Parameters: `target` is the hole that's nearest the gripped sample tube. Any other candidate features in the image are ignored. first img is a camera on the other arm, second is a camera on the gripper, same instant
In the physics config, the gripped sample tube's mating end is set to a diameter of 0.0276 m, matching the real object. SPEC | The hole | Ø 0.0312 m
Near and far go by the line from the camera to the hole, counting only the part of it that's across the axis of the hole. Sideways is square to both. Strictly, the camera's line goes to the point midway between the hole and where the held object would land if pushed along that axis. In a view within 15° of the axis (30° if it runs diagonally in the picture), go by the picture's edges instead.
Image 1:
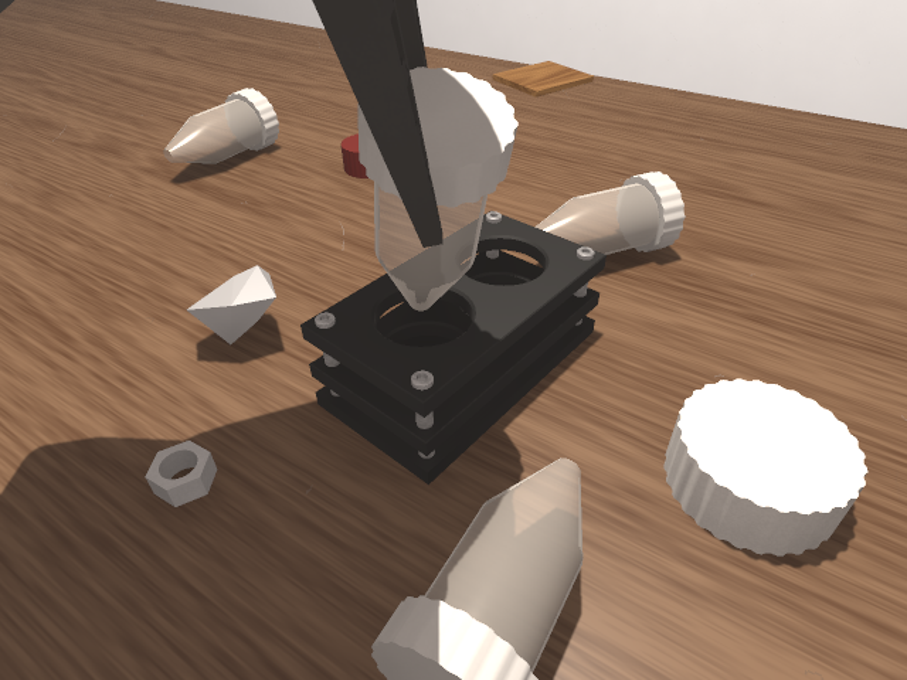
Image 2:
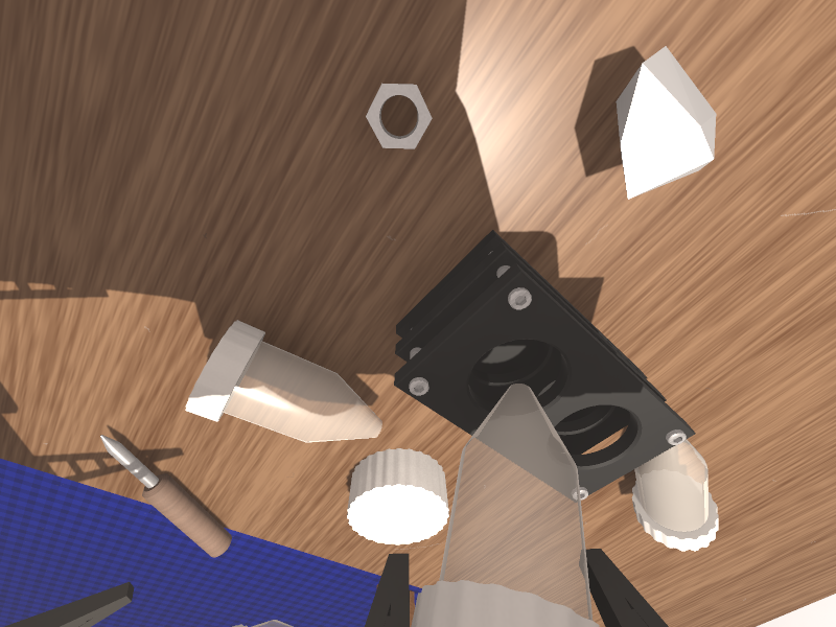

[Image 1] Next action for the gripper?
Swing the gripped sample tube's rear end 5° to the left and 17° further from the camera, pivoting on its tip. Then slide it straight in.
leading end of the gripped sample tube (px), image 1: (420, 301)
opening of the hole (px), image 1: (423, 312)
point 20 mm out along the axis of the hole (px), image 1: (420, 258)
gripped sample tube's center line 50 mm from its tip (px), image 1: (432, 174)
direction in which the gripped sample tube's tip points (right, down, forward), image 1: [-0.10, 0.55, 0.83]
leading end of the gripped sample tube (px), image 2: (520, 391)
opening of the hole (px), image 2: (518, 381)
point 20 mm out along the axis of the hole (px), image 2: (539, 432)
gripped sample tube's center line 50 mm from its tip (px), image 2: (512, 586)
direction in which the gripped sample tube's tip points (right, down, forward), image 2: [0.25, -0.57, 0.78]
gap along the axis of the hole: 5.1 mm
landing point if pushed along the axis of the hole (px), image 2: (515, 380)
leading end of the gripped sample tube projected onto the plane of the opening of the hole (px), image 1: (421, 314)
